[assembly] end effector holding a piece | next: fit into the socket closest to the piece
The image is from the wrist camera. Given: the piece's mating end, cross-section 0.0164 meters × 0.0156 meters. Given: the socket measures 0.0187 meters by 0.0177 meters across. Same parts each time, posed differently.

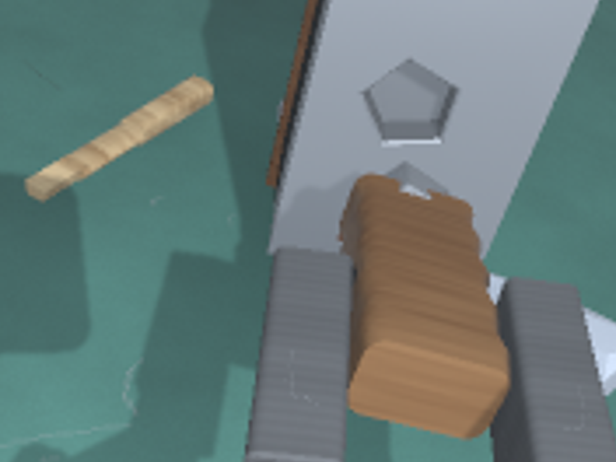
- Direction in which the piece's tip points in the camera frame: [-0.04, -0.54, 0.84]

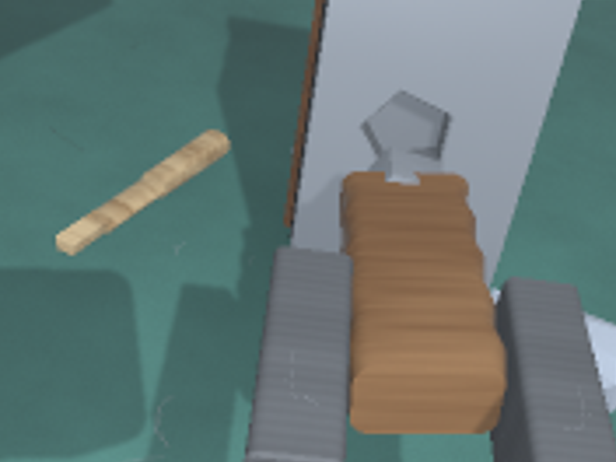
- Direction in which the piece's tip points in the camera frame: [-0.05, -0.62, 0.78]

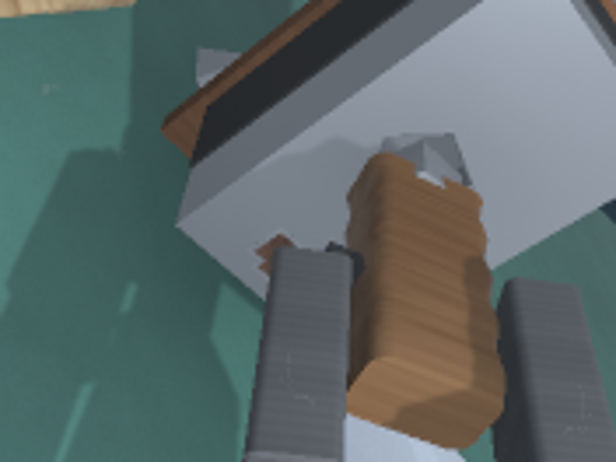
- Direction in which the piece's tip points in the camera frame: [0.01, -0.65, 0.76]

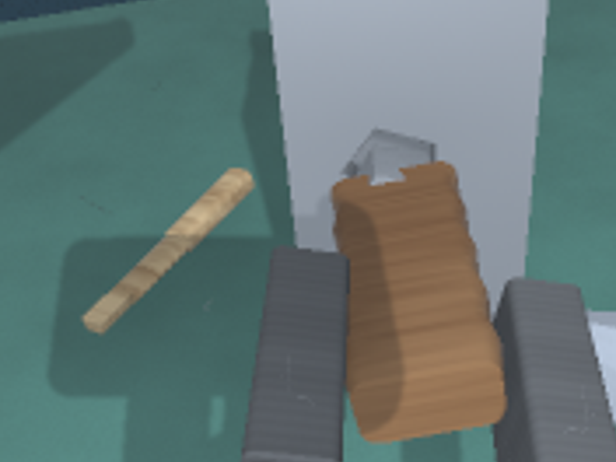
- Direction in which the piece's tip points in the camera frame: [-0.08, -0.64, 0.77]
